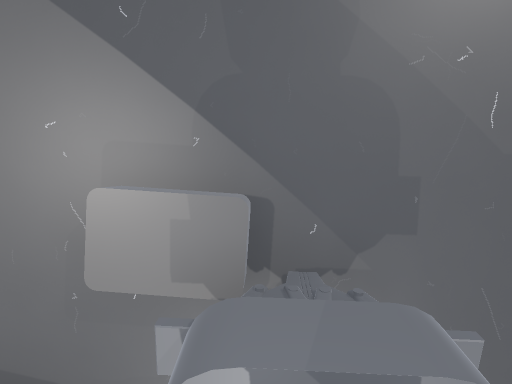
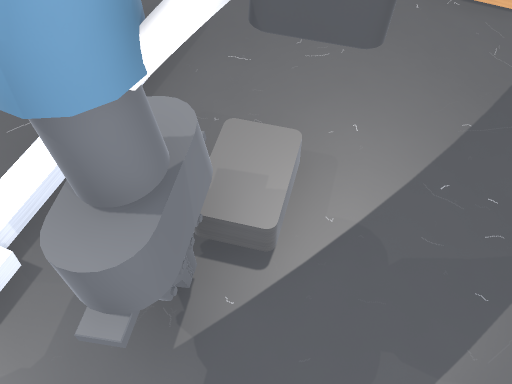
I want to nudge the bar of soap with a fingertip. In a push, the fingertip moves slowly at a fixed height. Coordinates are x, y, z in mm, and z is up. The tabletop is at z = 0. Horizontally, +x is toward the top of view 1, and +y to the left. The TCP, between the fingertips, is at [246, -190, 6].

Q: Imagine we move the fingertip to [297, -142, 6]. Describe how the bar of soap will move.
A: It slides, and turns counterclockwise by about 25° (seen from above).
